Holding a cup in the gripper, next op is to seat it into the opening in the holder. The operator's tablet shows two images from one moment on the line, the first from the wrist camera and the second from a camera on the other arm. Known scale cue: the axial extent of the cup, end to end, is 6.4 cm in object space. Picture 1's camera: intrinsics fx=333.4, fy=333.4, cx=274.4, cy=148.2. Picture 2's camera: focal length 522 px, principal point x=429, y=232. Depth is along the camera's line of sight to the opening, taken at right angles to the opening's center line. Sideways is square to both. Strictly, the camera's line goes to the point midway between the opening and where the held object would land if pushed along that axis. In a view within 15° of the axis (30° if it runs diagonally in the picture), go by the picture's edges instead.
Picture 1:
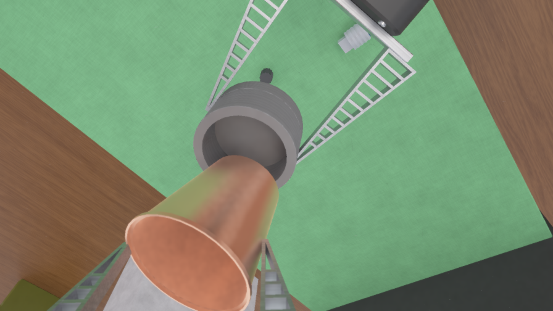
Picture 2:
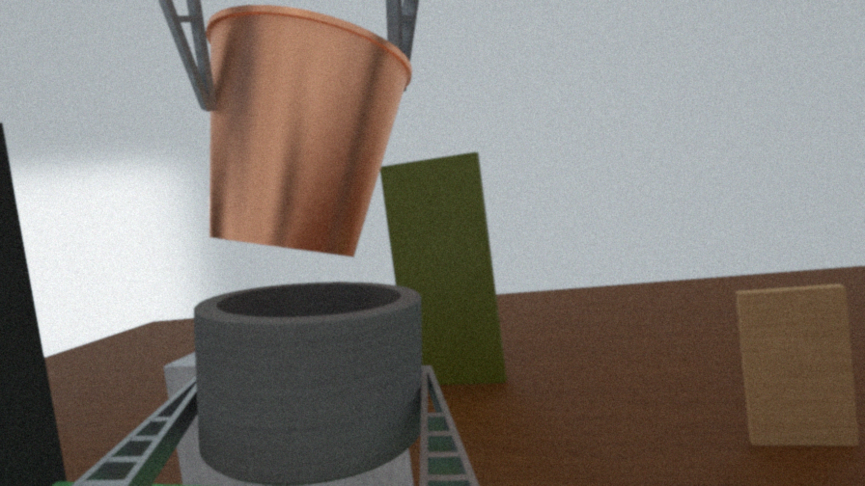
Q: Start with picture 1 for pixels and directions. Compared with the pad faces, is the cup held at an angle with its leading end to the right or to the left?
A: right
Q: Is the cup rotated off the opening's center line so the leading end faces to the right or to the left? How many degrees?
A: 10.2° right
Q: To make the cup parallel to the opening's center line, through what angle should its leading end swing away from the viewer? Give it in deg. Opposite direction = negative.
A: 4.8
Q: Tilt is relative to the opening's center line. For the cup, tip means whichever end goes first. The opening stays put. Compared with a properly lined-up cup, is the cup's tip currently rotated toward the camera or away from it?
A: The tip is rotated 4.8° toward the camera.
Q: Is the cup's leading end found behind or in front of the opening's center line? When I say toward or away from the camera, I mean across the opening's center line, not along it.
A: behind
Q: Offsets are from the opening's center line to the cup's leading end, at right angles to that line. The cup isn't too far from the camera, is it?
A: Yes, it is.
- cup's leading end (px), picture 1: x=244, y=186
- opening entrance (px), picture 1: x=243, y=154
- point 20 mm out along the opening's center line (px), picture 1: x=235, y=173
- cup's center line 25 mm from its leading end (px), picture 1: x=225, y=213
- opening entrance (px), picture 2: x=312, y=297
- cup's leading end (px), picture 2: x=284, y=247
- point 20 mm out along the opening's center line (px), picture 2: x=310, y=233
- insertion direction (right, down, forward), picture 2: [0.02, 1.00, 0.06]
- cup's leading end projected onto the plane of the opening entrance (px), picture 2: x=285, y=293
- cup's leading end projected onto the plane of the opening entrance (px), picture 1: x=250, y=172
